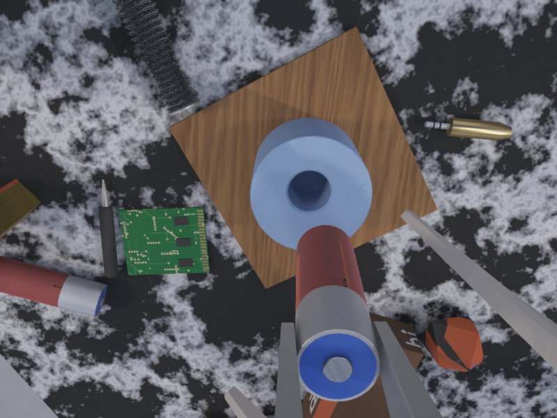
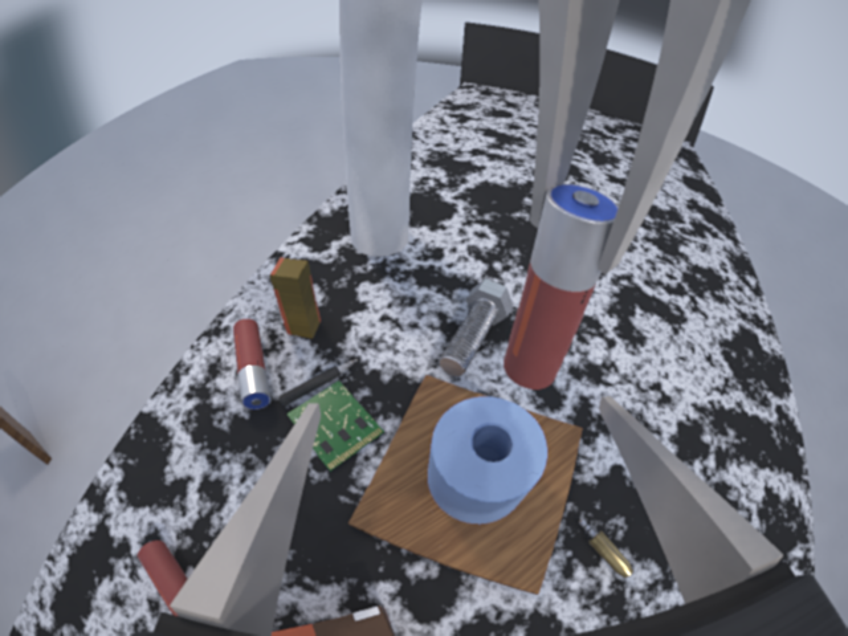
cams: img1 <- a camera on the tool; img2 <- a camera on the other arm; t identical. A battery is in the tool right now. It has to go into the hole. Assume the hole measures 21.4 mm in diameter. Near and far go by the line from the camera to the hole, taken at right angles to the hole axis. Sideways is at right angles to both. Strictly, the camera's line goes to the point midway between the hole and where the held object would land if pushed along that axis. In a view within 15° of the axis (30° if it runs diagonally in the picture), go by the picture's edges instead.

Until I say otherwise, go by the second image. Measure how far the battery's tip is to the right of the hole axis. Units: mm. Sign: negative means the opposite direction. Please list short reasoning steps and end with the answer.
Tip at (530, 367), hole at (492, 442)
Gap along the axis ≈ 68.9 mm
Pushed straight in, it lands at (496, 444)
Its miss has a component of 4.3 px to the right
Scale that way ≈ 1.92 px/mm
Offset = 4.3 / 1.92 = 2.2 mm
So: +2.2
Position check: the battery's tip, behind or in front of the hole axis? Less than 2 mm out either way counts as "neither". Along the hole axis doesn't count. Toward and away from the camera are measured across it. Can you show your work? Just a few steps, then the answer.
The second image: tip at (530, 367), hole at (492, 442)
The first image: tip at (324, 251), hole at (309, 192)
Let g be the gap along the axis, d the offset away from the second image's camera, and s the offset to the right in the second image
s ≈ 2.2 mm
In the second image it looks 31.2 mm out along the axis: 0.46 g + 0.89 d - 0.01 s = 31.2
In the first image it looks 22.5 mm out along the axis: 0.33 g - 0.92 d - 0.23 s = 22.5
Solving: g = 68.6 mm, d = -0.4 mm
So: neither
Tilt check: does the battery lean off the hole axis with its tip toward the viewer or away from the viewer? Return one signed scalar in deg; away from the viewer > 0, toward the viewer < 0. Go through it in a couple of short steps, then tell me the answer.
If it were straight, the battery would be seen about 39° from end-on
It's seen about 41° from end-on
Its tail end leans 41 - 39 = 2° away from the viewer, so its tip points toward the viewer
So: -2
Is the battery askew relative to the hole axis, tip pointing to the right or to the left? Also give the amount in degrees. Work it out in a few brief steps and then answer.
Tip at (530, 367)
50 mm back along its center line: (567, 260)
If it were straight, that would be at (569, 265)
The difference has a component of 3.3 px to the left
At about 3.4 px/mm, that's 3.3 / 3.4 = 1.0 mm
Its tail end leans asin(1.0 / 50) = 1° that way, so its tip points to the right
So: 1 deg right
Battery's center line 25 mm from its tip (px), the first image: (328, 282)
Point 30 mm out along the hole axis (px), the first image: (313, 214)
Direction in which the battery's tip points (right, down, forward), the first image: [0.04, -0.33, 0.94]
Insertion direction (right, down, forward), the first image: [0.01, -0.36, 0.93]
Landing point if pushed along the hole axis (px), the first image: (313, 190)
